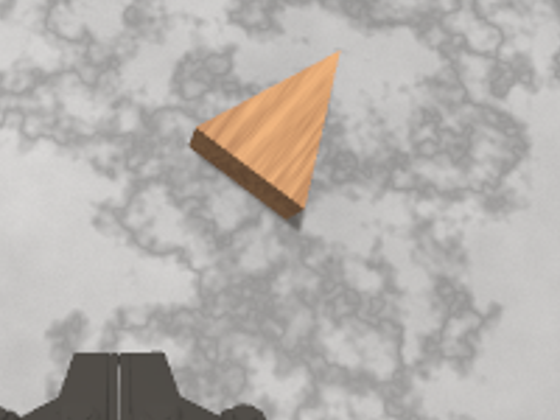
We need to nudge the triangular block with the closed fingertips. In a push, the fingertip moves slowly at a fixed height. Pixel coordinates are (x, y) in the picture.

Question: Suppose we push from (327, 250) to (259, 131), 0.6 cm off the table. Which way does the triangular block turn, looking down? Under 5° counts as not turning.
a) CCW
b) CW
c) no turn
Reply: b
